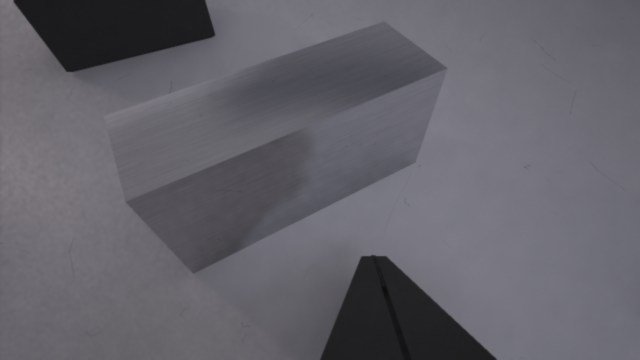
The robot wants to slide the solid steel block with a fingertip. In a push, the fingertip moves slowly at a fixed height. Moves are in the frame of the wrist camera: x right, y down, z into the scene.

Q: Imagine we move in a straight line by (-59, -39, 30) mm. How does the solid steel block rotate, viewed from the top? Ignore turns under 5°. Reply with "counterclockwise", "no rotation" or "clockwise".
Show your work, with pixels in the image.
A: The push goes from (373, 260) to (247, 168).
In the image, it goes mostly left.
The center of mass is at (291, 143). Projected to the push's height, it's at (293, 158).
The push's line passes below the center of mass.
Pushing left, below the center of mass, turns it clockwise.
Answer: clockwise
